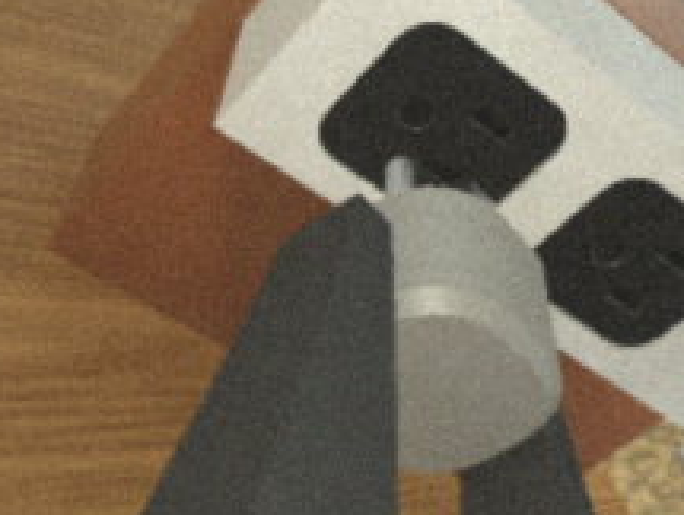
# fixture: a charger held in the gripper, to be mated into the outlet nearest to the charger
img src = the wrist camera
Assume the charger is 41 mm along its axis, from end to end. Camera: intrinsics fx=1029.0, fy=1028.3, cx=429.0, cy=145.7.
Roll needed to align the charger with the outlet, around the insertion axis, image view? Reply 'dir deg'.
ccw 12.3

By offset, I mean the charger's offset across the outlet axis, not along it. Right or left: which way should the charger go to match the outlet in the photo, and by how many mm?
Right, 3 mm
